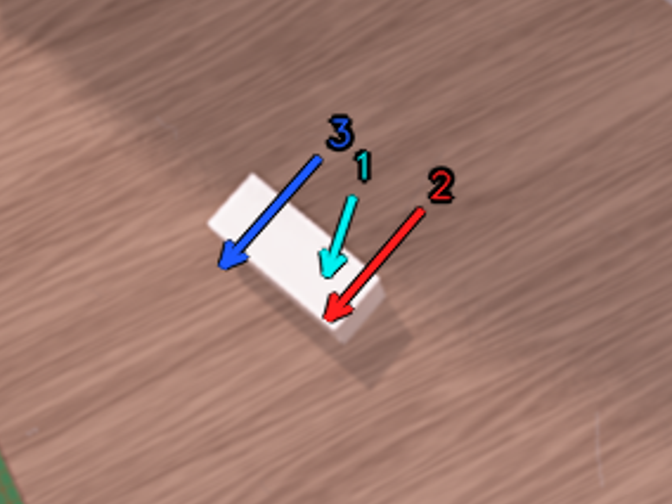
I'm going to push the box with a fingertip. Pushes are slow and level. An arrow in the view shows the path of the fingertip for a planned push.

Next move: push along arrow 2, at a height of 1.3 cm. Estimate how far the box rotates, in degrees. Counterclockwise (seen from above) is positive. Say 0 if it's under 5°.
-45
